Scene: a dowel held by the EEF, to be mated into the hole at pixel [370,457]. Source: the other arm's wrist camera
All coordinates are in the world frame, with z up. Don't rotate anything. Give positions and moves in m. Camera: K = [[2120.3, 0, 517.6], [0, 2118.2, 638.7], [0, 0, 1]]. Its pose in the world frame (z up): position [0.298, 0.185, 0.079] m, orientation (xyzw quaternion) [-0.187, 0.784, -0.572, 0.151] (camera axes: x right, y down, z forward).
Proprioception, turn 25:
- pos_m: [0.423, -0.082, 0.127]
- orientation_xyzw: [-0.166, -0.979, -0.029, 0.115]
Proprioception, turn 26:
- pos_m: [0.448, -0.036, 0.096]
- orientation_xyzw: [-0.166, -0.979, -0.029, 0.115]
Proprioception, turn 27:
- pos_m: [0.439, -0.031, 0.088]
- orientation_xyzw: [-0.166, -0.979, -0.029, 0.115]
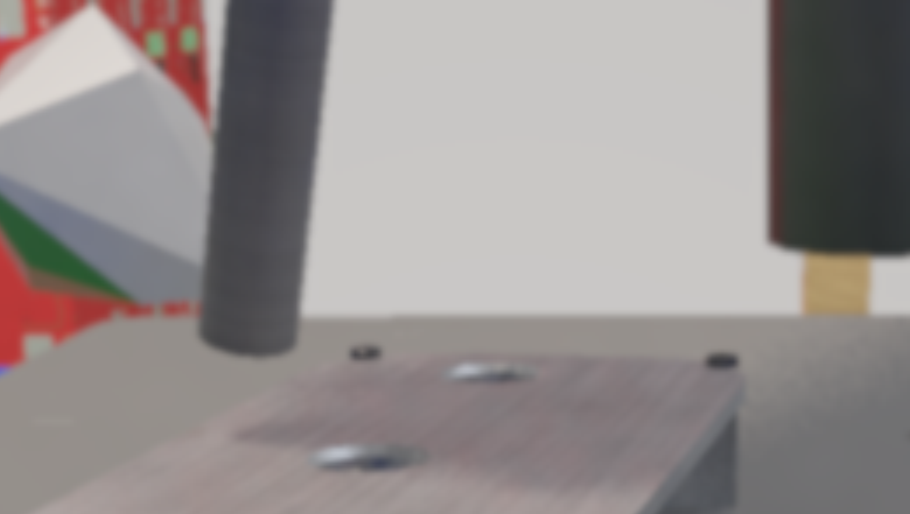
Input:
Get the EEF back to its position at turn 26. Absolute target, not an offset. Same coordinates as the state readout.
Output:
[0.448, -0.036, 0.096]
